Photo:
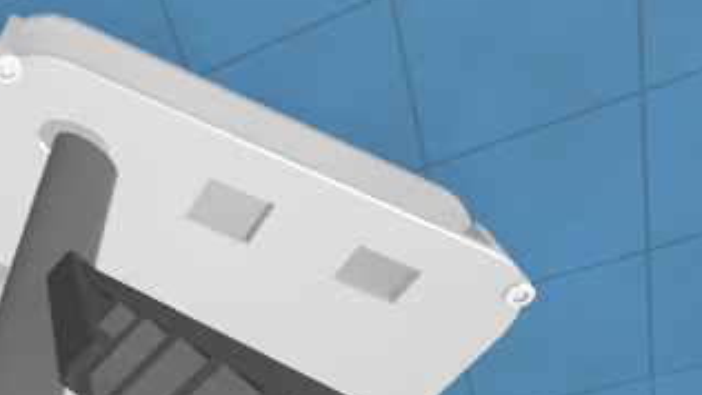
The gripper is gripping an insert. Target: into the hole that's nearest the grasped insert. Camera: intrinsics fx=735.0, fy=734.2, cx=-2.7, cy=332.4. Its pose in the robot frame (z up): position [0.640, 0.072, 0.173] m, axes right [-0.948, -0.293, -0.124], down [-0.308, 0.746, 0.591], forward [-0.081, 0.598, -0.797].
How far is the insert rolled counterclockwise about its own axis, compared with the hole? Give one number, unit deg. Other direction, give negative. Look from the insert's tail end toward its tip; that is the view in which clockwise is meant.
-17
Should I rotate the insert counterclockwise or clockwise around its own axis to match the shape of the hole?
Counterclockwise
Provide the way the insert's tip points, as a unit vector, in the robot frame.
[-0.05, -0.30, -0.95]
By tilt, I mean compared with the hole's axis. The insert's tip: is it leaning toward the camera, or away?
toward
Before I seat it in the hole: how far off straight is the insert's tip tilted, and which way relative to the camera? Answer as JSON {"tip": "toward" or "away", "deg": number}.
{"tip": "toward", "deg": 16}
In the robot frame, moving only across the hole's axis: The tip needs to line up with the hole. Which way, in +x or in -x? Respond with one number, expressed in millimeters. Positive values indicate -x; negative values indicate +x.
-1.2
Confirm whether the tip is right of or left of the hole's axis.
Right
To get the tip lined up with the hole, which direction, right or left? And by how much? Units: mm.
Left, 2.6 mm
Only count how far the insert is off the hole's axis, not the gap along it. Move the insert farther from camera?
Yes
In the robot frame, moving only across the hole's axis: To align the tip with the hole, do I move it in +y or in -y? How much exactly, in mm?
+y, 5.4 mm
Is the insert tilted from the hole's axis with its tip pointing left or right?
Right
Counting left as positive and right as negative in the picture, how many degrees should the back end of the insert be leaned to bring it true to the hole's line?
-7°
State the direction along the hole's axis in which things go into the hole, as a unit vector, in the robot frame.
[0.00, 0.00, -1.00]
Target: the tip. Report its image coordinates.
(86, 158)
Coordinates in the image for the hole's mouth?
(73, 144)
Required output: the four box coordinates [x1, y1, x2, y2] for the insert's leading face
[54, 132, 117, 182]
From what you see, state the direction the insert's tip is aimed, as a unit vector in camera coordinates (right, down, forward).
[0.25, -0.77, 0.59]
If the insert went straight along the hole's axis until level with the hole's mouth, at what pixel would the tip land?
(88, 121)
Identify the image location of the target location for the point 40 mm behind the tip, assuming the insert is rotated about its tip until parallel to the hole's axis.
(77, 279)
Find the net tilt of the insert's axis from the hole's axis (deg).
17°
